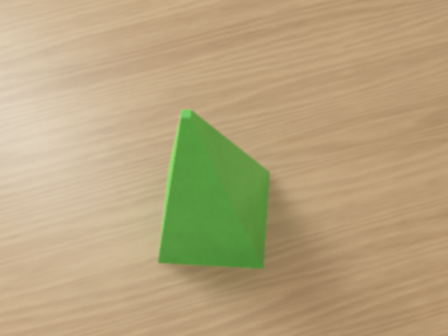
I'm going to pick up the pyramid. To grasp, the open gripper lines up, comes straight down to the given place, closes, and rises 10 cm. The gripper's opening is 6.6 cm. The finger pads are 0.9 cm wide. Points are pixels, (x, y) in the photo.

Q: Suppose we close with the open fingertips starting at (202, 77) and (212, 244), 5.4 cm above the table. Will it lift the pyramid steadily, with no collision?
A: Yes
